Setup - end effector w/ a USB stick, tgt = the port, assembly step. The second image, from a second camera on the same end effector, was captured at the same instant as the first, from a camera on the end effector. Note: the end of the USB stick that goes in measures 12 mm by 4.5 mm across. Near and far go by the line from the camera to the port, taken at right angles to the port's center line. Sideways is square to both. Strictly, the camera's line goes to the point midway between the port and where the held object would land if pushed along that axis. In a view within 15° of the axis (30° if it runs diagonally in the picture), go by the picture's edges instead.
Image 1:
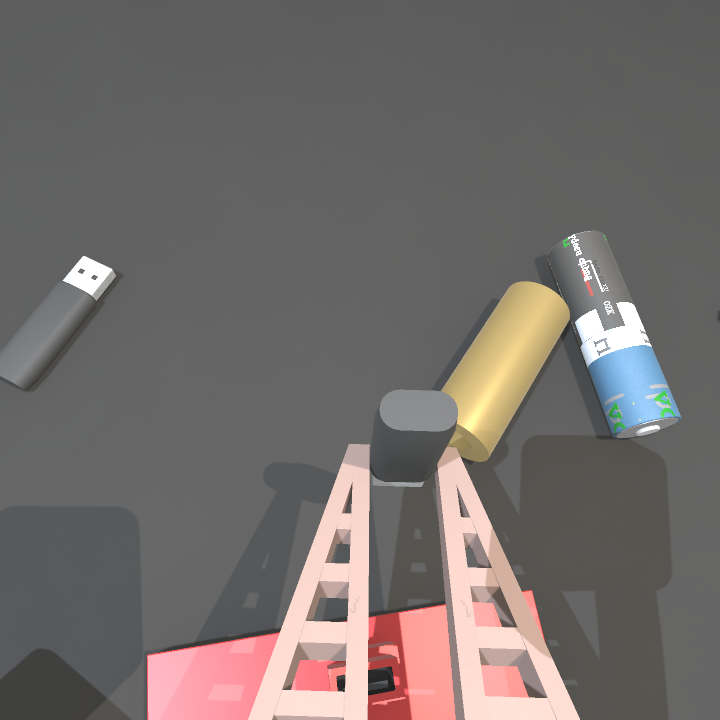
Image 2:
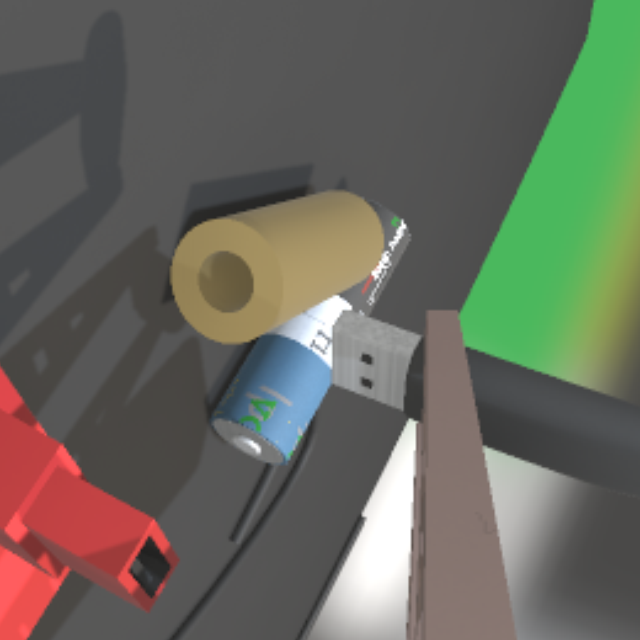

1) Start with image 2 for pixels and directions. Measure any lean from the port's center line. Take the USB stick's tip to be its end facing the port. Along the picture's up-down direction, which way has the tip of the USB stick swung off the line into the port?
Downward

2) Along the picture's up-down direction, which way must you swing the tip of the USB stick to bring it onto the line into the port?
Upward

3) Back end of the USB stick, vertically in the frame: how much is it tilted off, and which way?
2°, up

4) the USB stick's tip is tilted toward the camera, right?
no

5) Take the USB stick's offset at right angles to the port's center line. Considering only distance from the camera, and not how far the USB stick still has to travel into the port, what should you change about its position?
Move it closer to the camera

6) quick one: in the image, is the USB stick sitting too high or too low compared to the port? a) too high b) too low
a

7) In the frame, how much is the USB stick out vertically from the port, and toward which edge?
35.5 mm, toward the top edge

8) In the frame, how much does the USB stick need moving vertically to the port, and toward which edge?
35.5 mm, toward the bottom edge
